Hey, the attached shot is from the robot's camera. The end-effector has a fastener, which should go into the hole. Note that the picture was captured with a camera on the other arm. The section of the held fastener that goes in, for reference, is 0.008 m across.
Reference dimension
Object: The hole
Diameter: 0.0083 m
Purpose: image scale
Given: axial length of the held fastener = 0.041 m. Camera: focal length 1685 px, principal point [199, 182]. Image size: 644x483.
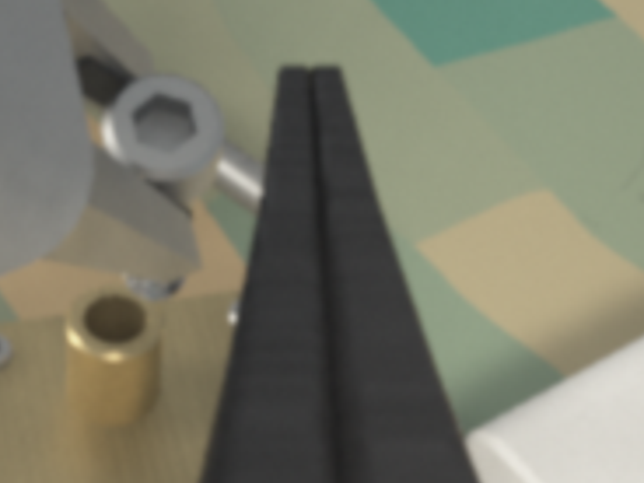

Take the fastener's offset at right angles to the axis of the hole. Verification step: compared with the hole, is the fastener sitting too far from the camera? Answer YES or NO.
YES

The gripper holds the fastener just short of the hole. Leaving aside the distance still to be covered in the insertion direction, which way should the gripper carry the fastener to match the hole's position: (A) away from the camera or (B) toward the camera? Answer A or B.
B

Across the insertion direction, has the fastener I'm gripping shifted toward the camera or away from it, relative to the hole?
It has shifted away from the camera.

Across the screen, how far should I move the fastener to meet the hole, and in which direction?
5 mm to the left

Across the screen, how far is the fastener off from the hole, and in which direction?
5 mm to the right

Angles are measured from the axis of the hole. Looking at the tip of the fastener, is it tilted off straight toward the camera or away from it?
Away

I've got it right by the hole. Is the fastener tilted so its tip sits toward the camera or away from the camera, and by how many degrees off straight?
Tip away from the camera, 20°

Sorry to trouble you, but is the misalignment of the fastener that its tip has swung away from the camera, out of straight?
Yes
